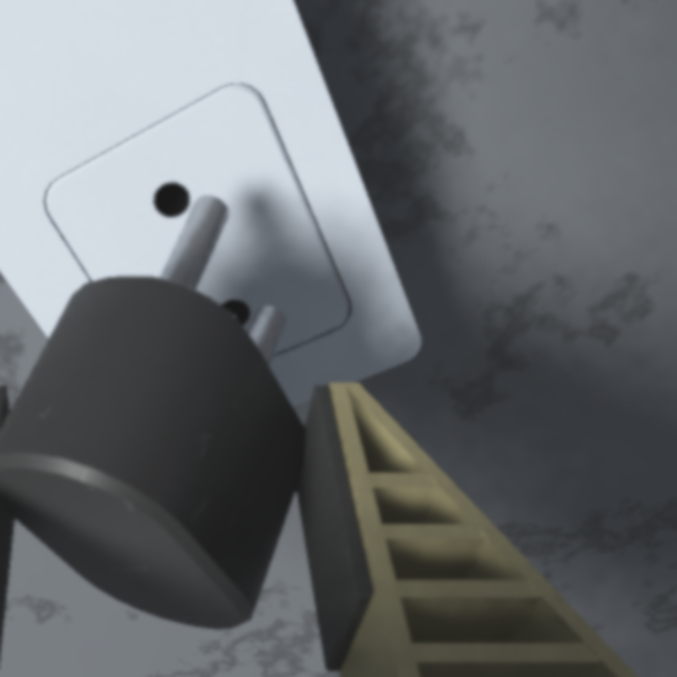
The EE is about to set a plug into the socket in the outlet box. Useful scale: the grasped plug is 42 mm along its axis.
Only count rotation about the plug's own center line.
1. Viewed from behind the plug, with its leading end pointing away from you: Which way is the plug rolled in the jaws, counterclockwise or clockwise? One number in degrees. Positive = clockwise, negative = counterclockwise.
-32
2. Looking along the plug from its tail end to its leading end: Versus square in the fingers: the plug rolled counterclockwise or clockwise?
counterclockwise
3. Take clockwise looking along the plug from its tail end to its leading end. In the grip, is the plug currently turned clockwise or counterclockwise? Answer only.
counterclockwise
